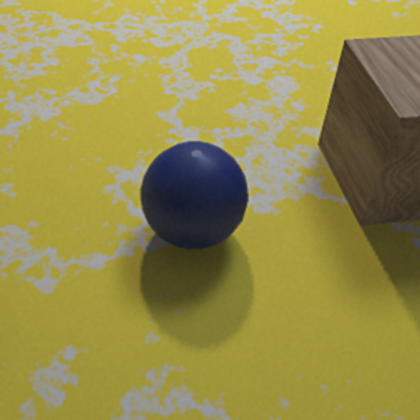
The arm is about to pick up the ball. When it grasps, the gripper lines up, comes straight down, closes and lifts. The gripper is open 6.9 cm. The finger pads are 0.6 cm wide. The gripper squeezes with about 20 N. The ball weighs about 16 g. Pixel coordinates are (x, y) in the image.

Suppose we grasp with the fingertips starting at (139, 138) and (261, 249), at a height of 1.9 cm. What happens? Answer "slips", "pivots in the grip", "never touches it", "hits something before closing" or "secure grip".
secure grip
